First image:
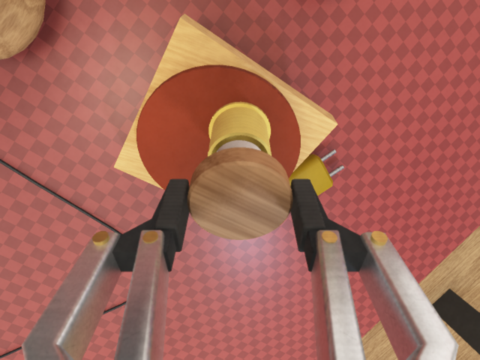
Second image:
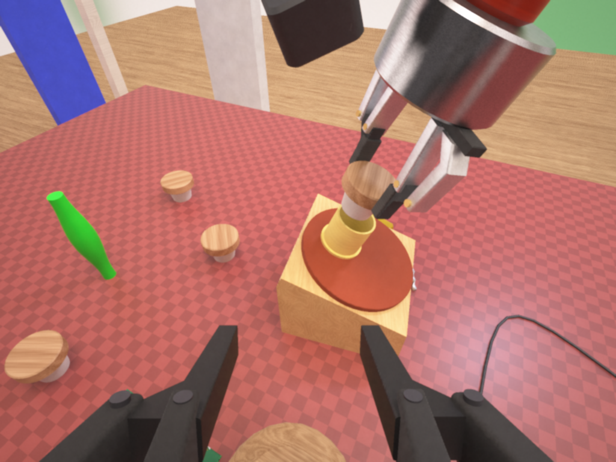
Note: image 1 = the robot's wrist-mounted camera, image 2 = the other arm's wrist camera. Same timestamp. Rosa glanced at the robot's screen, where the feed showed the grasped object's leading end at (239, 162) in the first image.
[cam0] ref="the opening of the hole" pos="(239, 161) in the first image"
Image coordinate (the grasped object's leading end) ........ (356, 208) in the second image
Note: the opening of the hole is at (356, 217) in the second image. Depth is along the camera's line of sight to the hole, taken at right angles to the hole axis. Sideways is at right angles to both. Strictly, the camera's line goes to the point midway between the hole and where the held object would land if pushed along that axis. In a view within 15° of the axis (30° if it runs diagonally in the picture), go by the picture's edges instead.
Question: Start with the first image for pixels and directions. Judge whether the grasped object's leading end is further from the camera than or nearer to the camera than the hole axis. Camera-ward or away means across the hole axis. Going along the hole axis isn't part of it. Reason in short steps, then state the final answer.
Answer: The first image: leading end at (239, 162), hole at (239, 161)
The second image: leading end at (356, 208), hole at (356, 217)
Let g be the gap along the axis, d the offset away from the first image's camera, and s the offset to the right in the first image
s ≈ -0.3 mm
In the first image it looks 0.8 mm out along the axis: 0.56 g + 0.83 d = 0.8
In the second image it looks -4.4 mm across the axis (right is positive): 0.71 d - 0.7 s = -4.4
Solving: g = 11.1 mm, d = -6.5 mm
Final answer: Nearer
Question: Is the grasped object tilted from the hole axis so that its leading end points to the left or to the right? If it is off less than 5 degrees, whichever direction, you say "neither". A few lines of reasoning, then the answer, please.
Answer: Leading end at (239, 162)
30 mm back along its center line: (240, 206)
If it were straight, that would be at (238, 206)
The difference has a component of 1.2 px to the right
At about 2.61 px/mm, that's 1.2 / 2.61 = 0.5 mm
Its rear end leans asin(0.5 / 30) = 1° that way, so its leading end points to the left
Final answer: neither
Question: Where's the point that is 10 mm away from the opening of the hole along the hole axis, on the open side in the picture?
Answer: (239, 172)
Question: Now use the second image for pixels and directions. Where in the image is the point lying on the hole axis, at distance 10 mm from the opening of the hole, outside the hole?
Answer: (362, 209)
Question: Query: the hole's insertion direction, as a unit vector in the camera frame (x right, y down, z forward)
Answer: [-0.32, 0.60, 0.73]
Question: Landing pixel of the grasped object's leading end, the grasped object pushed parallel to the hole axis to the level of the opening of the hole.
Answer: (349, 217)
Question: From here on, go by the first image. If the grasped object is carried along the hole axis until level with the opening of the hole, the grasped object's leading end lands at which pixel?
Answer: (239, 150)
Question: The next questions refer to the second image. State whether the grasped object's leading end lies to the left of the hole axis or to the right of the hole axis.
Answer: Left
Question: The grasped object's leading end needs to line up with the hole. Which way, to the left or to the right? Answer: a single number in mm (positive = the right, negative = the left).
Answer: 4.5
